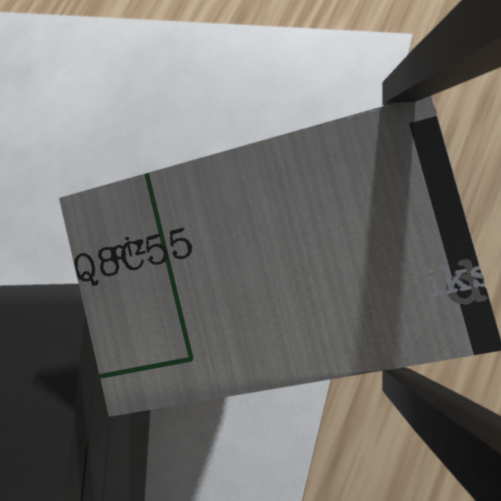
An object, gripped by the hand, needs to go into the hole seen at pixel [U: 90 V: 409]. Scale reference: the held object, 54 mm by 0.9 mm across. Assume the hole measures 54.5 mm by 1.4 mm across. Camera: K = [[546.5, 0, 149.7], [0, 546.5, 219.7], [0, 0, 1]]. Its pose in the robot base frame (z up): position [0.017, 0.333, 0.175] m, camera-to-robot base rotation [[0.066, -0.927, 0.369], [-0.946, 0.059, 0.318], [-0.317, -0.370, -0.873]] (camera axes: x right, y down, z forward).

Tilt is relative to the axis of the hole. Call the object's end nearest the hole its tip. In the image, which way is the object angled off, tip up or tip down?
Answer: Tip down
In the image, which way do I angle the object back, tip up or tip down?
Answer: Tip up
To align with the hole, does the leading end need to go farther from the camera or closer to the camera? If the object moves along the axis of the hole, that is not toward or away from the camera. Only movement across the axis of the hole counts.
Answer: farther
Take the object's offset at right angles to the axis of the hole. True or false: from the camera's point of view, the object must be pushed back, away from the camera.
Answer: True
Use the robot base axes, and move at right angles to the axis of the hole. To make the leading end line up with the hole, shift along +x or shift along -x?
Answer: -x
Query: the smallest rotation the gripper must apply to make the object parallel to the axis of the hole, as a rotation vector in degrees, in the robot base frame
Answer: [1, 0, -11]
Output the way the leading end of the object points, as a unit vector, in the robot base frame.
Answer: [-0.20, 0.98, -0.01]
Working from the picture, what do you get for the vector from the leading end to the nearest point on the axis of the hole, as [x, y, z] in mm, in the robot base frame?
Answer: [-22.9, 0.0, -21.4]
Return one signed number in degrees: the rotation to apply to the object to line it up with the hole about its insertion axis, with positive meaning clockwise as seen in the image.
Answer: 21.7
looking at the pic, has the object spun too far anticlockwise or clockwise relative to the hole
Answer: anticlockwise
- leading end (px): (83, 305)
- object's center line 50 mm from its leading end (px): (289, 259)
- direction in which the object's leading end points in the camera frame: [-0.94, 0.24, 0.25]
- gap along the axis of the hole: 5 mm
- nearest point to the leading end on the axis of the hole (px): (108, 410)
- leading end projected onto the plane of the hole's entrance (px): (64, 305)
